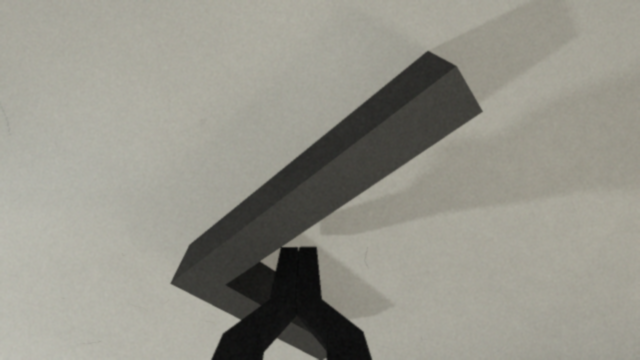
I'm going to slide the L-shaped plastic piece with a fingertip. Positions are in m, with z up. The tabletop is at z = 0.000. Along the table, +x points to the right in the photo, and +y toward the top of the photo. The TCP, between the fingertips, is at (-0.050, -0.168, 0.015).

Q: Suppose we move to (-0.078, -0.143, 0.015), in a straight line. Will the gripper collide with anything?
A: Yes

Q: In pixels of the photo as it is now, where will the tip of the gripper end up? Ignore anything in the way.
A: (240, 222)

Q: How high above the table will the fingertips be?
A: 0.015 m
